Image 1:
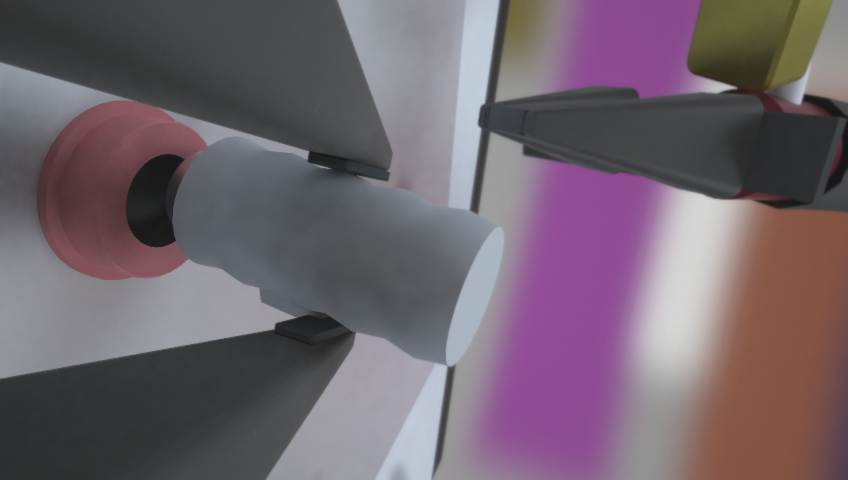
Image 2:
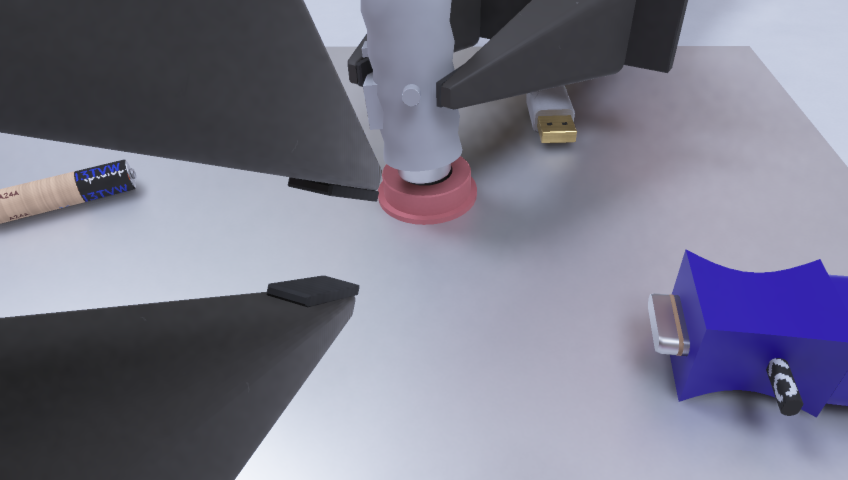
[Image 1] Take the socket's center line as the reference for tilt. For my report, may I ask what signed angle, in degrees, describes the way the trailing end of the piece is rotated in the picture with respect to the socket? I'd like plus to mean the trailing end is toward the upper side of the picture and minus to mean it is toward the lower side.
-6°
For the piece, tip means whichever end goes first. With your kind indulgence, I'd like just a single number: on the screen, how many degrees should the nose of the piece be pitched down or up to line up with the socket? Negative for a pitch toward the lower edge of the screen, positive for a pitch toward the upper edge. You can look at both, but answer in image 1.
-6°
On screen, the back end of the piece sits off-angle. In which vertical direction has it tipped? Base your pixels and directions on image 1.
Down
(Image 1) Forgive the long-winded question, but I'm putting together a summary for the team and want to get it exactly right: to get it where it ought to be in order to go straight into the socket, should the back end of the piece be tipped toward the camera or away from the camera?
Away
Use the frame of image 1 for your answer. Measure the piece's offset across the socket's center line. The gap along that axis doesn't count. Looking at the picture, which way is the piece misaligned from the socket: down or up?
Up
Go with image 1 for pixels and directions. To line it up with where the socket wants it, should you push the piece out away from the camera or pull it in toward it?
Pull in
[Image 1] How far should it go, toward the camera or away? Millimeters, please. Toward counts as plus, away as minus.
+4 mm
